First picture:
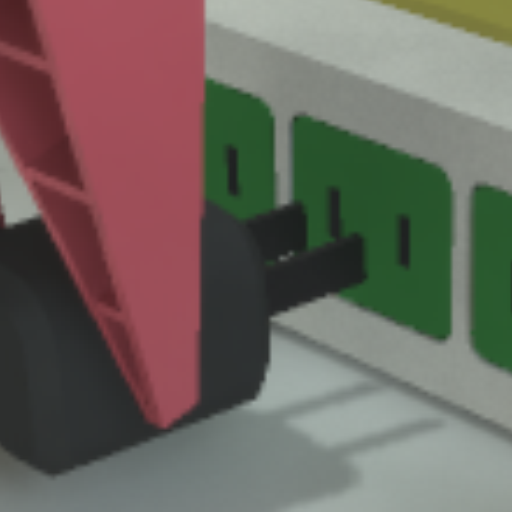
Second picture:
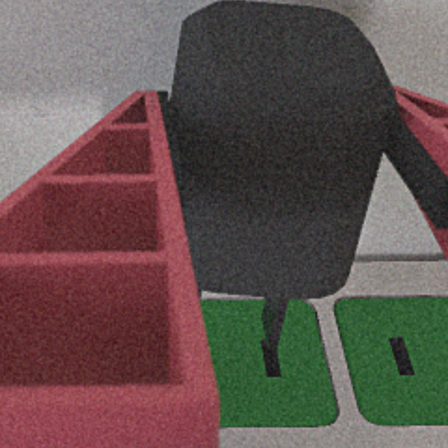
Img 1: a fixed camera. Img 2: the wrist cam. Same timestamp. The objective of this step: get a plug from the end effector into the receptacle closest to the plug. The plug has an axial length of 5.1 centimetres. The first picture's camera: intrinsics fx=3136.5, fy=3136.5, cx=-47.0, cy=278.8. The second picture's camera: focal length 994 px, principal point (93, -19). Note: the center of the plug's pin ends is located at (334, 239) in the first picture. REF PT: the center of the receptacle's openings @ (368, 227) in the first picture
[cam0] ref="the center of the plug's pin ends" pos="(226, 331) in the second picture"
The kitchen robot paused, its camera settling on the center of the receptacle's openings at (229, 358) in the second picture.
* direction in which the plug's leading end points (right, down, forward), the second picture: [-0.10, 0.89, 0.45]
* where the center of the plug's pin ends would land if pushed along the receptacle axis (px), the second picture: (225, 360)
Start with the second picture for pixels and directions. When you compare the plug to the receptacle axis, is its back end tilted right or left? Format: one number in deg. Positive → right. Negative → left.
6
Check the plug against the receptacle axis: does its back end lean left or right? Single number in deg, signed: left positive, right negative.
-6
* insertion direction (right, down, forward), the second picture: [0.03, 0.86, 0.50]
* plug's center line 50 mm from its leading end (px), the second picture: (287, 46)
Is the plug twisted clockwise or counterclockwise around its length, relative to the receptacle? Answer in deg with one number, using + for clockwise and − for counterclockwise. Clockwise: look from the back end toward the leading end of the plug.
0
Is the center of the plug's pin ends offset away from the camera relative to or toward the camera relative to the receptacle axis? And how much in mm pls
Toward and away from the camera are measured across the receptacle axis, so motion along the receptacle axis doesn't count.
toward, 1 mm
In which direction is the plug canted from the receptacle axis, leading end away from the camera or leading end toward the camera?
toward
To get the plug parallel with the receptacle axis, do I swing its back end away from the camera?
no
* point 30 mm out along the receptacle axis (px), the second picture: (238, 213)
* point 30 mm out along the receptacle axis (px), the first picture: (188, 294)
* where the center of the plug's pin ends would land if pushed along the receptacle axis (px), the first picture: (372, 225)
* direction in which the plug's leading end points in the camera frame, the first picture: [0.87, -0.30, 0.40]
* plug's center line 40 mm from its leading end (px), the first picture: (63, 338)
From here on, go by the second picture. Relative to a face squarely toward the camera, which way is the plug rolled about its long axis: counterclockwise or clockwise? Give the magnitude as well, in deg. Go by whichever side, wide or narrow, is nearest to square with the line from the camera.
counterclockwise, 15 degrees
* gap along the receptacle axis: 7 mm
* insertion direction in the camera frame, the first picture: [0.81, -0.28, 0.52]
